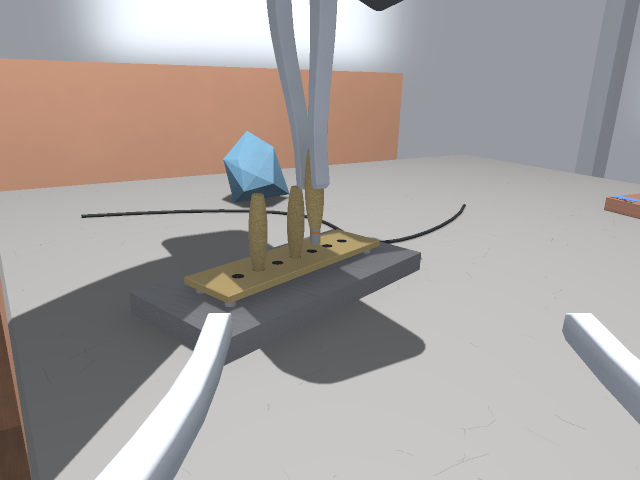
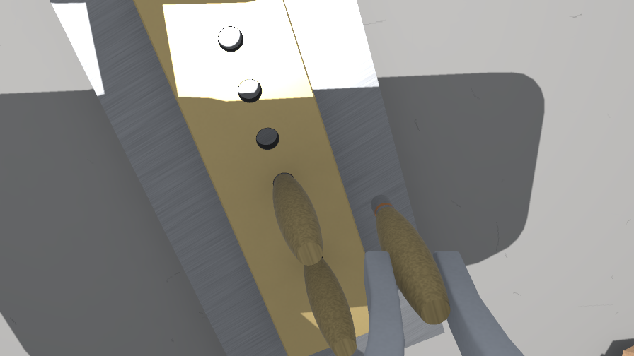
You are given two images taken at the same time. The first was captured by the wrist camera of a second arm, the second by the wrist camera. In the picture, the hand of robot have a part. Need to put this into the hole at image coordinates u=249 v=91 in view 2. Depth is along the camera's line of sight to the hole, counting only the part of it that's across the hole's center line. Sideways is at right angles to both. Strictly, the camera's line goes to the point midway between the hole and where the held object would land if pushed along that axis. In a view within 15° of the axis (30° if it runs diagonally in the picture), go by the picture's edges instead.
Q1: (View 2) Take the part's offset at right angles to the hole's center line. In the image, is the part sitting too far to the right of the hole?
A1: Yes
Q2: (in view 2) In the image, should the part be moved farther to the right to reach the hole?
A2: No
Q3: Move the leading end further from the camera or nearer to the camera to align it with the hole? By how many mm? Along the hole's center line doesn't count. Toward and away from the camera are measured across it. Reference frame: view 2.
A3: nearer, 38 mm
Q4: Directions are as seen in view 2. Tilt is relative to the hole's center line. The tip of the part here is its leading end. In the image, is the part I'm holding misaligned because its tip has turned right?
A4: Yes
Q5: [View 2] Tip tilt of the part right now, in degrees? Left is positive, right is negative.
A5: -4°
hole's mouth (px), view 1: x=327, y=245
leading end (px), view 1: x=315, y=243
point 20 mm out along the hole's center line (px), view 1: x=328, y=212
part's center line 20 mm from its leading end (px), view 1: x=314, y=203
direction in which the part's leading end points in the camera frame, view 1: [0.02, 0.97, 0.25]
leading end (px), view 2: x=380, y=203
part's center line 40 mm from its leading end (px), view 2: x=425, y=292
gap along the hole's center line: 14 mm
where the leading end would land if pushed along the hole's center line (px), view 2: x=365, y=181
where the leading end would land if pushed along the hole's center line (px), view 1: x=314, y=270
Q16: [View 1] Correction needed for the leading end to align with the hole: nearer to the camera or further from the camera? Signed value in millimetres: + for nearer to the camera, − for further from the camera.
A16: -40
